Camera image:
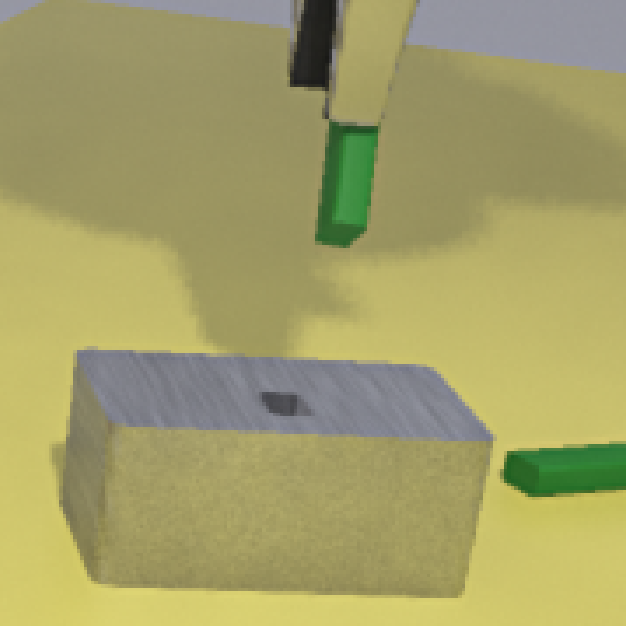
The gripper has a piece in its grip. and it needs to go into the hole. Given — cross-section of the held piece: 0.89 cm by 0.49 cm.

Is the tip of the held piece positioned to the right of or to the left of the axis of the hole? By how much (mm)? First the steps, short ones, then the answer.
Tip at (340, 234), hole at (285, 404)
Gap along the axis ≈ 21.3 mm
Pushed straight in, it lands at (315, 393)
Its miss has a component of 27.9 px to the right
Scale that way ≈ 7.33 px/mm
Offset = 27.9 / 7.33 = 3.8 mm
Answer: right, 3.8 mm
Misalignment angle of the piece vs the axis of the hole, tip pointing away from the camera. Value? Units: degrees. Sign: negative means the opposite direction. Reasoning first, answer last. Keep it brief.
If it were straight, the piece would be seen about 77° from end-on
It's seen about 110° from end-on
Its top leans 110 - 77 = 33° further from the camera, so its tip points nearer to the camera
Answer: -33
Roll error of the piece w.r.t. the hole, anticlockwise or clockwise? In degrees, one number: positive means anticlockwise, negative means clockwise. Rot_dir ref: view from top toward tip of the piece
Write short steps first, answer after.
Across its tip, its midline runs from (323, 231) to (358, 238)
Matched to the hole, that would run from (323, 231) to (358, 238)
So it's rolled about 0°
Answer: 0
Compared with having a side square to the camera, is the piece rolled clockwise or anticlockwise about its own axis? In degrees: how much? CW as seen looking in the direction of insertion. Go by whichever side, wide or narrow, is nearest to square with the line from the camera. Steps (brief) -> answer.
Across its tip, its midline runs from (323, 231) to (358, 238)
Square to the camera, that would run from (322, 233) to (359, 236)
So it's rolled about 16° anticlockwise
Answer: anticlockwise, 16 degrees
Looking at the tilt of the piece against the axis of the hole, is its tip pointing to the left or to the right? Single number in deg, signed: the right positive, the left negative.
2
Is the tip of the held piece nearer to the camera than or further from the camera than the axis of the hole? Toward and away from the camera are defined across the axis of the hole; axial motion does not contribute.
further
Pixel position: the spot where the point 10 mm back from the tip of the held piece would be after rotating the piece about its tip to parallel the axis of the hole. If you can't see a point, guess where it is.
(353, 156)
